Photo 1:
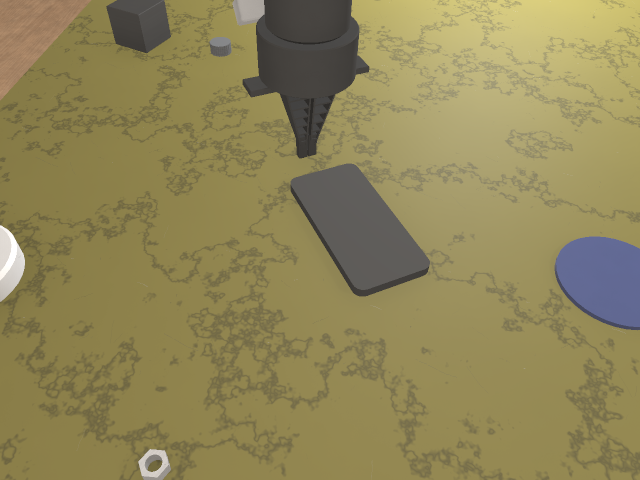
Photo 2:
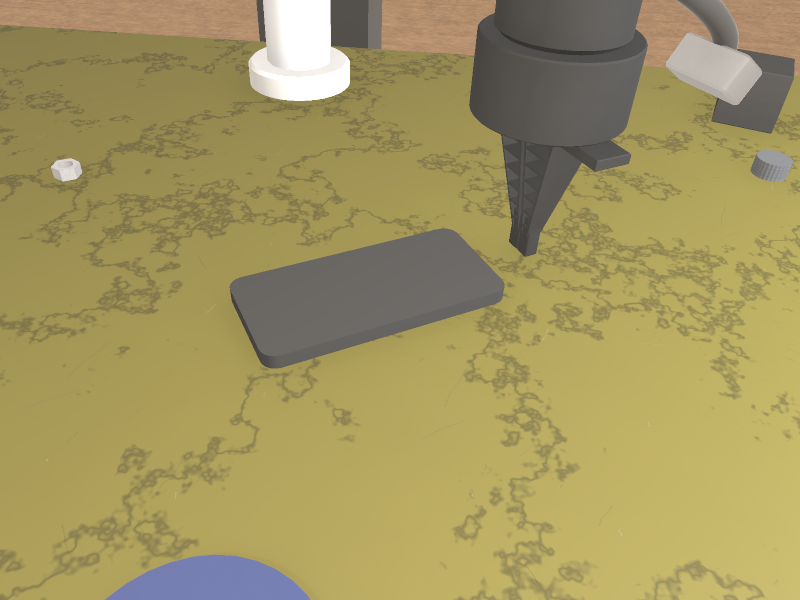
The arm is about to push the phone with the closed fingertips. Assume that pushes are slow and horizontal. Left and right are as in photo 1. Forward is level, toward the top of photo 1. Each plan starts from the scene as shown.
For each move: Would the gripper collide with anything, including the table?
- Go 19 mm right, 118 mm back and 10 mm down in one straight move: Yes
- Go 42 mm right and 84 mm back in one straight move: Yes
